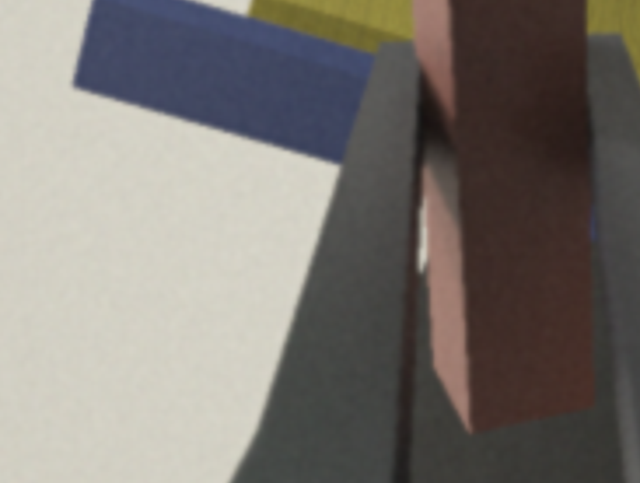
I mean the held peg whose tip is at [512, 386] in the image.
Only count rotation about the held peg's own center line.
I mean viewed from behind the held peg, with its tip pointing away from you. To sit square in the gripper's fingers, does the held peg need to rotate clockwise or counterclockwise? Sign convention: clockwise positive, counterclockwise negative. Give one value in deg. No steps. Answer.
17

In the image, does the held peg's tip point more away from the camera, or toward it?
Away
